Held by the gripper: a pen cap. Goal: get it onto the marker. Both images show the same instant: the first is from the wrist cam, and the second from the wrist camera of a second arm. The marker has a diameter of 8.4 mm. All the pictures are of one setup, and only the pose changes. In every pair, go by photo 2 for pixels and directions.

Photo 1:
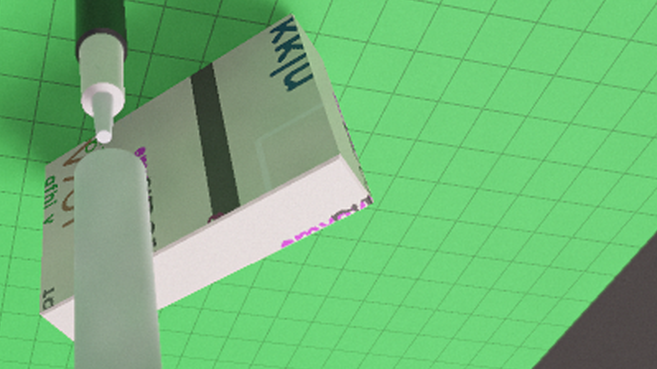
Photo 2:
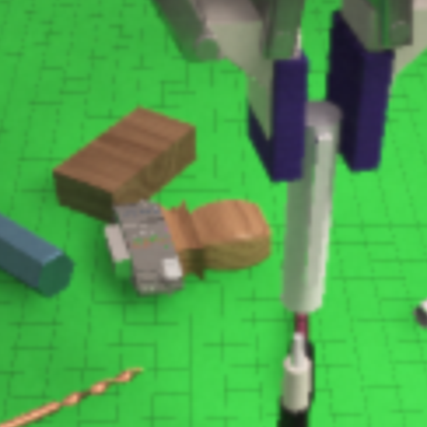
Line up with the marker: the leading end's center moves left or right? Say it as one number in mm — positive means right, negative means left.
-0.2
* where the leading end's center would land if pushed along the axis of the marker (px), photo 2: (299, 332)

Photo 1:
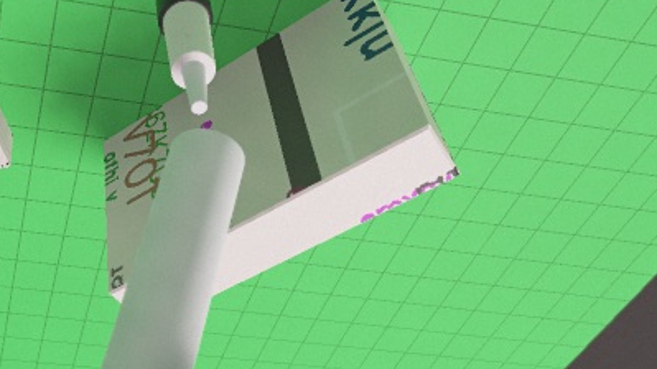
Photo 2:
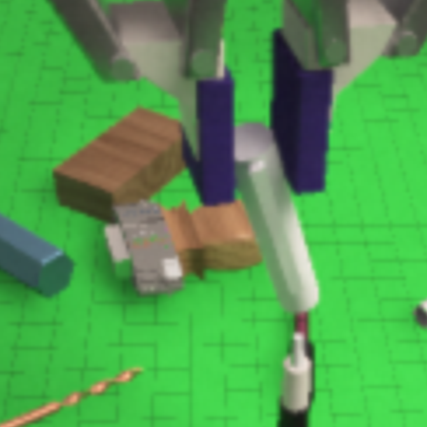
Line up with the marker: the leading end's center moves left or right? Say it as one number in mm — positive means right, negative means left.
0.5
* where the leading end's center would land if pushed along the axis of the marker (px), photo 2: (296, 333)

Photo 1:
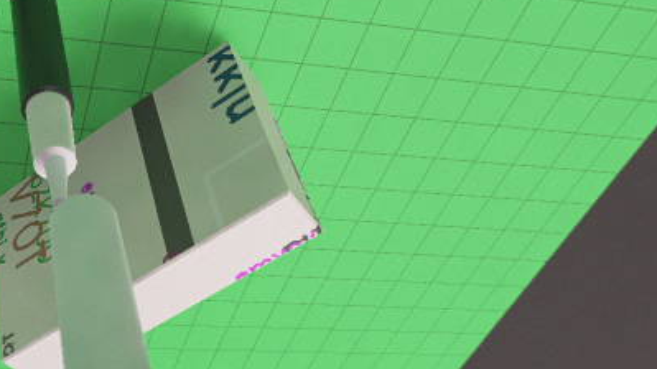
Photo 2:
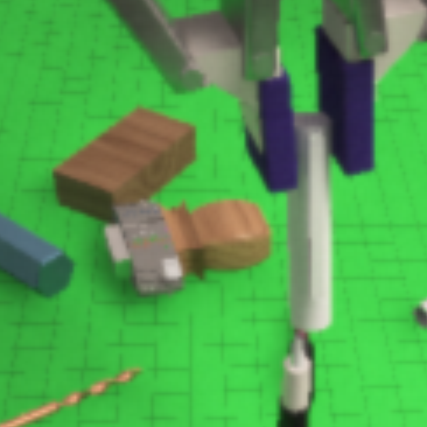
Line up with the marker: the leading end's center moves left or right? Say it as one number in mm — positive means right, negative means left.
-3.1
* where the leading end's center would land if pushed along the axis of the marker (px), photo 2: (309, 334)

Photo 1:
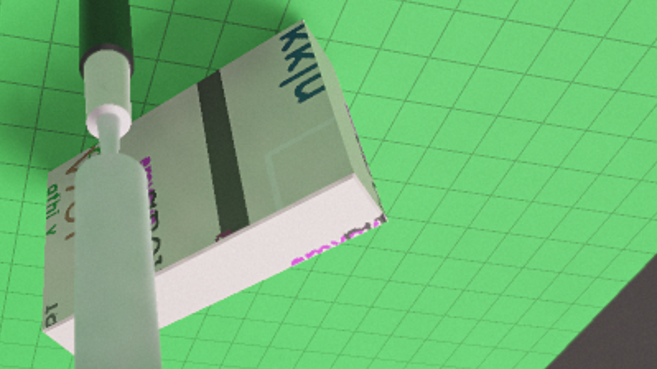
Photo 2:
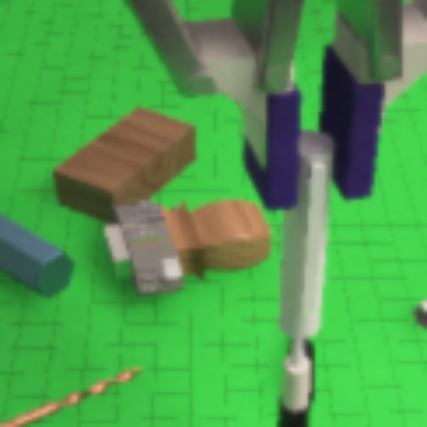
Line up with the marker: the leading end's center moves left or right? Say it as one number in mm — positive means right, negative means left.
0.0
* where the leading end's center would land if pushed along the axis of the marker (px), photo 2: (298, 336)
